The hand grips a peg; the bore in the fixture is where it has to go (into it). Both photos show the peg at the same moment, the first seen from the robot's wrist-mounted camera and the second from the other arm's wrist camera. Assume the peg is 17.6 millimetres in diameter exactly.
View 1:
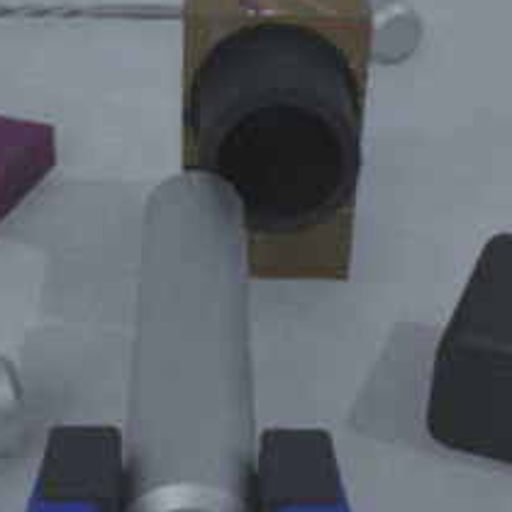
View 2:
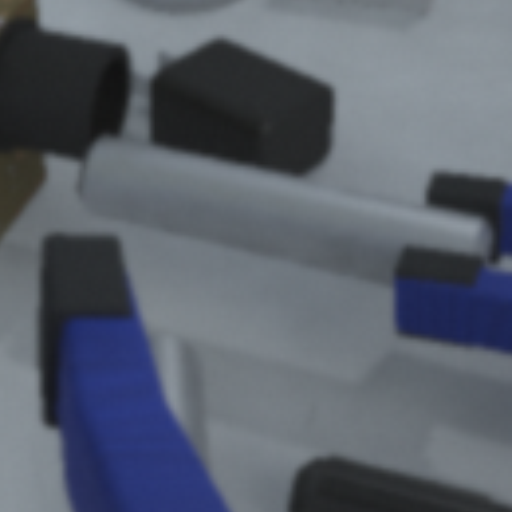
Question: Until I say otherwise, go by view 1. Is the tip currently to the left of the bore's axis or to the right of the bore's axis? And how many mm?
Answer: left, 15.2 mm

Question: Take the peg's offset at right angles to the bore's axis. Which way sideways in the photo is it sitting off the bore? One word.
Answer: left

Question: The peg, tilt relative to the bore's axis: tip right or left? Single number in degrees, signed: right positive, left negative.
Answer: 0

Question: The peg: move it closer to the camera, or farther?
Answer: Closer

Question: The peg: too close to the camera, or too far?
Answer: Too far

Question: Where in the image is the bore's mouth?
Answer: (280, 163)

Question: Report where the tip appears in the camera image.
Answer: (194, 210)

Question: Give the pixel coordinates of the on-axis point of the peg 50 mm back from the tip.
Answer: (191, 380)

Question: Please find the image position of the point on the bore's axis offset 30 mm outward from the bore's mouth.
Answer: (289, 252)

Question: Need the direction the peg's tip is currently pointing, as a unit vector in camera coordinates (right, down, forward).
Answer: [-0.01, -0.55, 0.83]

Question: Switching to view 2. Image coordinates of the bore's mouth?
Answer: (109, 104)

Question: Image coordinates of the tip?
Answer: (89, 172)

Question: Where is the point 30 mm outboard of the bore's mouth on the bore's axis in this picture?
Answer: (237, 131)

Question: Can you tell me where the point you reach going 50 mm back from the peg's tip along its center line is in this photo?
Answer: (312, 224)

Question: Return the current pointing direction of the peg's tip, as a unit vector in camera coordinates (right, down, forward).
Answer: [-0.89, -0.19, 0.41]

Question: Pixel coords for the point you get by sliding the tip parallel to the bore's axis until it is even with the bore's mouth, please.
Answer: (84, 171)

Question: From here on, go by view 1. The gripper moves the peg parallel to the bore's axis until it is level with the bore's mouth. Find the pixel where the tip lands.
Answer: (194, 207)

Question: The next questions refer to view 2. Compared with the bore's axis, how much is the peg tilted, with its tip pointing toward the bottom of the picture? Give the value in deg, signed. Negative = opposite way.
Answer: 0

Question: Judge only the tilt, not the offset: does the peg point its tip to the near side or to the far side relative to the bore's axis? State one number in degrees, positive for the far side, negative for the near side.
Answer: 0
